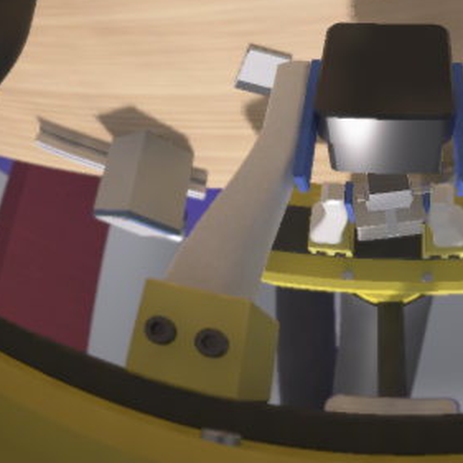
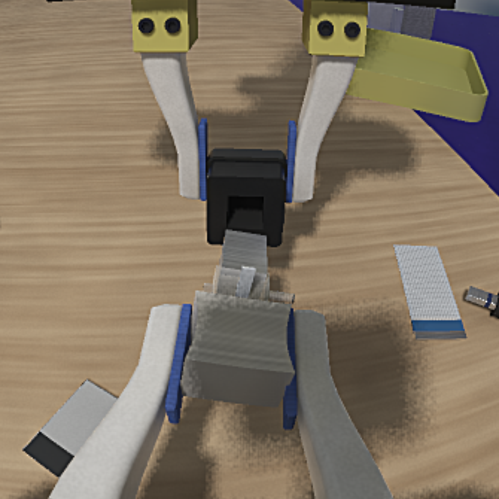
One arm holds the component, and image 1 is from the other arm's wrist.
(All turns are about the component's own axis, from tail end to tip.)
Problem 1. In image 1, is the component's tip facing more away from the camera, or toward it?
toward

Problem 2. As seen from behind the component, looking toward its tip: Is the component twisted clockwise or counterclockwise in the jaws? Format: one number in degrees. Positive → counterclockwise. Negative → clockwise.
-9.3

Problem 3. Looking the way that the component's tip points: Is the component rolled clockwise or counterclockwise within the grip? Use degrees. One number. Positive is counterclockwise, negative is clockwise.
-9.3

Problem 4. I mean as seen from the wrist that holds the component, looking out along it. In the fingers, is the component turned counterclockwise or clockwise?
clockwise

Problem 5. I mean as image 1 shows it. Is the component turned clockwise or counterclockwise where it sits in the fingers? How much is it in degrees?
9.3° counterclockwise
